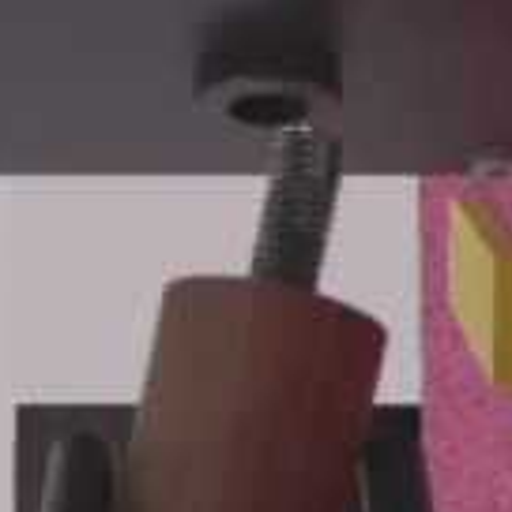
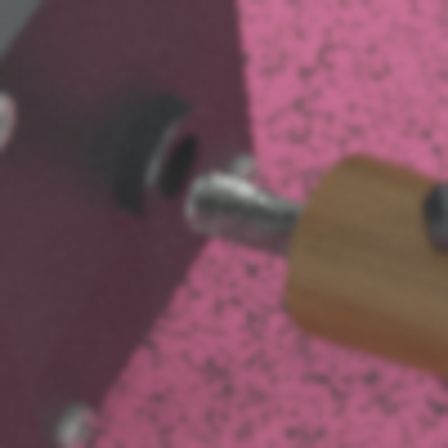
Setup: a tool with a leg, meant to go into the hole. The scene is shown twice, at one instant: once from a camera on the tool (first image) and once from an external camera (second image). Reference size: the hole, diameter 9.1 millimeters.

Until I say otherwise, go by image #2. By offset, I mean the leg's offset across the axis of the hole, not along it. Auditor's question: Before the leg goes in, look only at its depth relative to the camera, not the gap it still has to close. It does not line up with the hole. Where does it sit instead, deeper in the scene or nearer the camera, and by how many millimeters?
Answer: Deeper in the scene, 4.1 mm
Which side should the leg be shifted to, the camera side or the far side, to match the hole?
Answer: The camera side, 4.1 mm.
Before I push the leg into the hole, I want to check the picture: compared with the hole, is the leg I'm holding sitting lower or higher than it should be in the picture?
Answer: lower
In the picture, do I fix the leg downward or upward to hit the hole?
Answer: Fix it upward in the picture.
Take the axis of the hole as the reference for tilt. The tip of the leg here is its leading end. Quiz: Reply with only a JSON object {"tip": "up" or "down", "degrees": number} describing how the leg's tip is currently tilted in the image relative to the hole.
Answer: {"tip": "down", "degrees": 5}
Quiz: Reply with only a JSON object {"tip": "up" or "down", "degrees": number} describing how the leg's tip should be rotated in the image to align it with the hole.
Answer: {"tip": "up", "degrees": 5}
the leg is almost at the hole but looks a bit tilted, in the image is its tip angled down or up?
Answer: its tip is angled down.
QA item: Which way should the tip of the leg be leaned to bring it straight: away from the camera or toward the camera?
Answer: The tip should be leaned 11° toward the camera.
